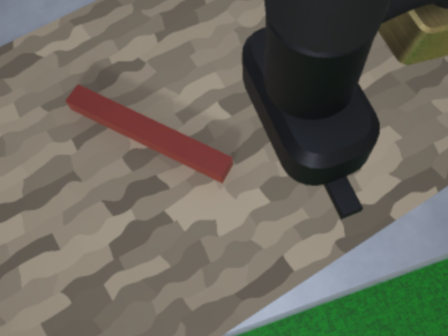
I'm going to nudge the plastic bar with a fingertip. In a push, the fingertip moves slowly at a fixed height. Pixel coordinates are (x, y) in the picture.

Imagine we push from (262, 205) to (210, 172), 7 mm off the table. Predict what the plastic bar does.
It slides along with almost no turn.
